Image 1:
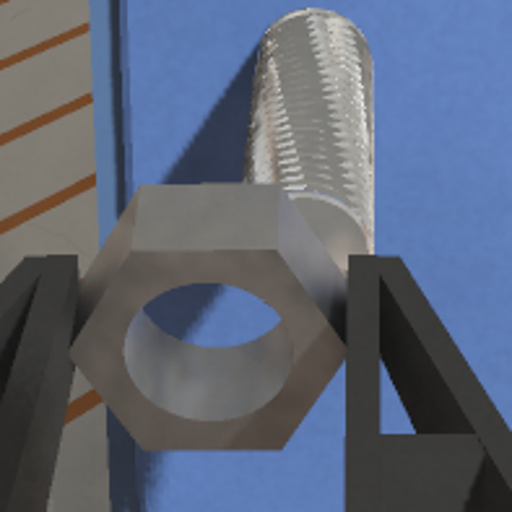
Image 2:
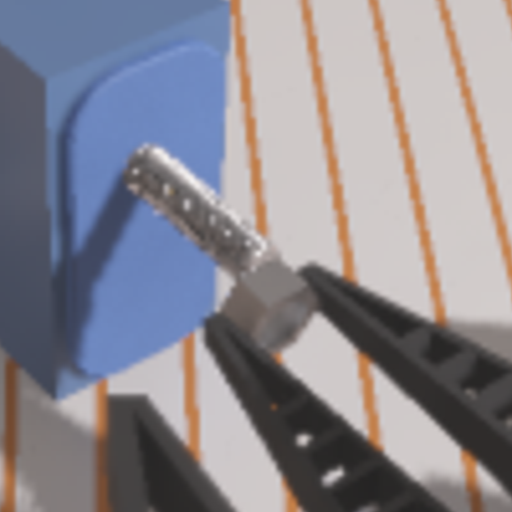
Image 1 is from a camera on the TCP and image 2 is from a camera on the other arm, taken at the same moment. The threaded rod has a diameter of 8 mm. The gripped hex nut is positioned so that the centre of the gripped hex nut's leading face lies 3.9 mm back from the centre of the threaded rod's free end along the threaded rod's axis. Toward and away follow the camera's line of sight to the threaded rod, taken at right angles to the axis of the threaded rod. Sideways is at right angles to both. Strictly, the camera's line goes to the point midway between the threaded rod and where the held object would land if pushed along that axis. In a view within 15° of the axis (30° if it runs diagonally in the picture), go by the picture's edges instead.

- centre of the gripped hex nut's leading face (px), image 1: [214, 281]
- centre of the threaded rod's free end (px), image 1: [304, 255]
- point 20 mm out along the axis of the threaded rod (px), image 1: [295, 440]
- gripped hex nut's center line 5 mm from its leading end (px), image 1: [210, 333]
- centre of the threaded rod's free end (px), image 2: [261, 268]
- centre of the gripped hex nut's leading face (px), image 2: [252, 295]
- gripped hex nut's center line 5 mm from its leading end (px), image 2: [274, 317]
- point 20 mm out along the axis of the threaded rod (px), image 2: [351, 347]
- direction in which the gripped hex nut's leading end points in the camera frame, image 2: [-0.56, -0.65, 0.51]
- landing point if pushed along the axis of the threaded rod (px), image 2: [235, 280]
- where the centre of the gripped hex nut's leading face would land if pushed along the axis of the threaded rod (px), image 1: [218, 249]

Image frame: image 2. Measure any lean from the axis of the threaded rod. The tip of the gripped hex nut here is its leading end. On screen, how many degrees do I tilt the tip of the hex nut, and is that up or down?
3°, down

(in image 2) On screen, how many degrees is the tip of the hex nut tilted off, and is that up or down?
3°, up

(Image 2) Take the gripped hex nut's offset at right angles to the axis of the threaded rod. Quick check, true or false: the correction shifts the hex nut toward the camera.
False

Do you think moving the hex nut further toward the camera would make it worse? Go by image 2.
Yes

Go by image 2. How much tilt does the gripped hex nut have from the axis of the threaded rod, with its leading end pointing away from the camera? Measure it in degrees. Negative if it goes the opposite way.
-5

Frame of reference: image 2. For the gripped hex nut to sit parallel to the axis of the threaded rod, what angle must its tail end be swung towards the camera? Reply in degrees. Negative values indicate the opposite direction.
5

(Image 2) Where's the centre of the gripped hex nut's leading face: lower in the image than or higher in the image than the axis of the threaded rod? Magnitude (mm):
lower, 4 mm

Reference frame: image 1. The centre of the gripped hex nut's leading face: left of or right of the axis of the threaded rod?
left
